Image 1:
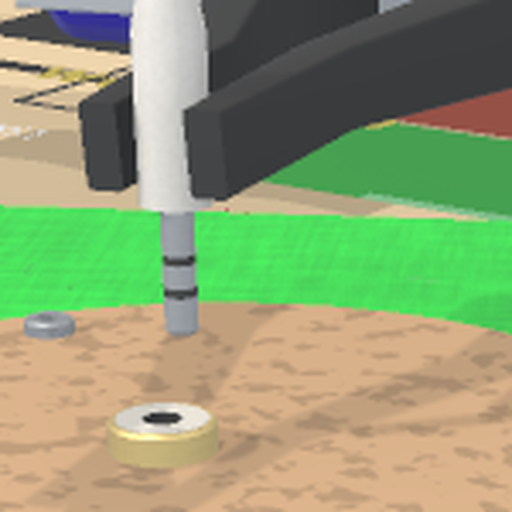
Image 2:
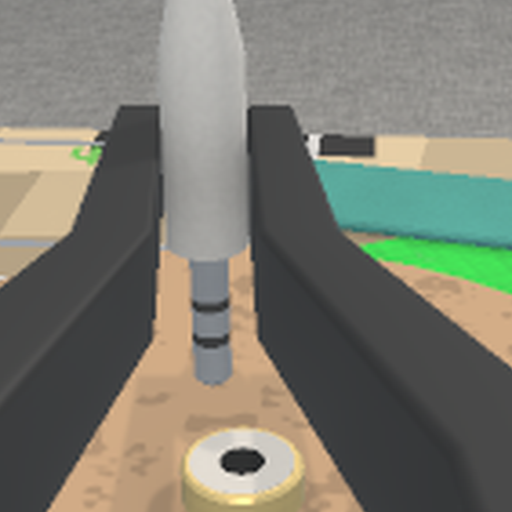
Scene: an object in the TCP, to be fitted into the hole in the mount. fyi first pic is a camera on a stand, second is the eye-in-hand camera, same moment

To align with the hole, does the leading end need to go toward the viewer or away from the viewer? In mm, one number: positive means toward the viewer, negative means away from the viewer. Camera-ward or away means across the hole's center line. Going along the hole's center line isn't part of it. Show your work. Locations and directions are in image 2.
Image 2: leading end at [213, 378], hole at [242, 461]
Image 1: leading end at [182, 333], hole at [162, 418]
Let g be the gap along the axis, d the offset away from image 2's camera, and s the offset to the right in image 2
s ≈ -2.4 mm
In image 2 it looks 7.3 mm out along the axis: 0.82 g + 0.58 d + 0.01 s = 7.3
In image 1 it looks 8.9 mm out along the axis: 0.94 g - 0.29 d + 0.16 s = 8.9
Solving: g = 9.6 mm, d = -0.9 mm
Answer: -0.9
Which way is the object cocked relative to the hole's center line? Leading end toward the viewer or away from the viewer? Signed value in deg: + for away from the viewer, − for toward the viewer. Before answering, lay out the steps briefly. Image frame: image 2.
If it were straight, the object would be seen about 58° from end-on
It's seen about 58° from end-on
Its upper end leans 58 - 58 = 0°
Answer: 0
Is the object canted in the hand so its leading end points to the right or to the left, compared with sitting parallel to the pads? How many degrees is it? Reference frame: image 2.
right, 2°
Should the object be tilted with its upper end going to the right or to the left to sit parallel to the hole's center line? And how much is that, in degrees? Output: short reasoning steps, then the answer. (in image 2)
Leading end at [213, 378]
30 mm back along its center line: [201, 73]
If it were straight, that would be at [201, 73]
The difference has a component of 0.0 px to the left
At about 11.61 px/mm, that's 0.0 / 11.61 = 0.0 mm
Its upper end leans asin(0.0 / 30) = 0° that way
Answer: 0°
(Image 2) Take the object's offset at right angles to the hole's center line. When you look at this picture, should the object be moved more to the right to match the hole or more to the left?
right
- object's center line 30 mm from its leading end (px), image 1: [169, 48]
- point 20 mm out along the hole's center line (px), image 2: [235, 271]
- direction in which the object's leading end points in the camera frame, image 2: [0.04, 0.96, 0.29]
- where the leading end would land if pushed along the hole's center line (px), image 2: [216, 467]
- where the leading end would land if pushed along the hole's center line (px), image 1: [186, 419]
